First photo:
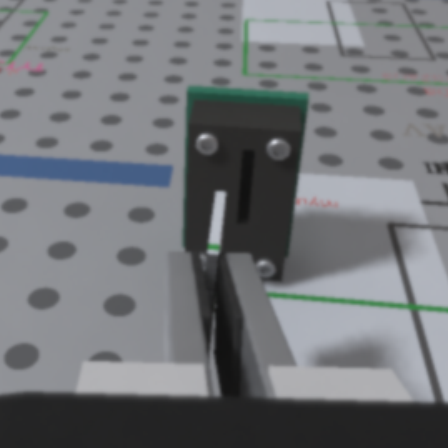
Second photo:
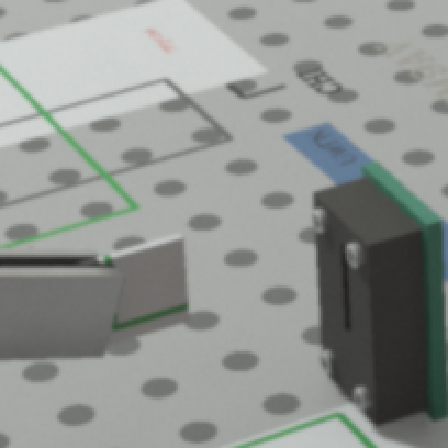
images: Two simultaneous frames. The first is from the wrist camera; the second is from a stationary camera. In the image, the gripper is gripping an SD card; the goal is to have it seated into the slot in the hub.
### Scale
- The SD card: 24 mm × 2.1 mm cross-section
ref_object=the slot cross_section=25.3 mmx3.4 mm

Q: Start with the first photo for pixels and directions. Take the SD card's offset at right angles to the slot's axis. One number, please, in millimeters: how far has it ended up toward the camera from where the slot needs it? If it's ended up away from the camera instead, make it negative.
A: +13.0 mm

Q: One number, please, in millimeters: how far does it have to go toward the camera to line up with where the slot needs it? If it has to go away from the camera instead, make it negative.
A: -13.0 mm

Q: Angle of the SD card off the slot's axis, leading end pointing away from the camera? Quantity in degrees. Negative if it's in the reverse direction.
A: 0.0

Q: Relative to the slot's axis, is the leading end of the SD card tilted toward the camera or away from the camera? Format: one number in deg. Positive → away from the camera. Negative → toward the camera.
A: 0.0
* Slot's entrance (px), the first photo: (245, 188)
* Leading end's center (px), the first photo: (217, 235)
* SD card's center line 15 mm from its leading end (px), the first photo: (212, 278)
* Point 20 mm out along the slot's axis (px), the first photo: (242, 230)
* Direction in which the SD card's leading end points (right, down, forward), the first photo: [0.17, -0.53, 0.83]
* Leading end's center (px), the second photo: (185, 277)
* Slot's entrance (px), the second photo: (346, 289)
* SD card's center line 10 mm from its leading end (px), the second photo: (147, 288)
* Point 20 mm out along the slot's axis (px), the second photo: (273, 311)
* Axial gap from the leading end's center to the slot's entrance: 4.03 cm
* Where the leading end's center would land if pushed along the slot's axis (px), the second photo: (333, 234)
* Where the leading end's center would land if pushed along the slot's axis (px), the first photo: (228, 147)

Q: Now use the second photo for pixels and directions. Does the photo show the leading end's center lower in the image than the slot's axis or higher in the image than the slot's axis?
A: Higher

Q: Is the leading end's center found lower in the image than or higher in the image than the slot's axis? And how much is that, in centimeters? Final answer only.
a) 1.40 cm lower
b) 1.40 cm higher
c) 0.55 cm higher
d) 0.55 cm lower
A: b
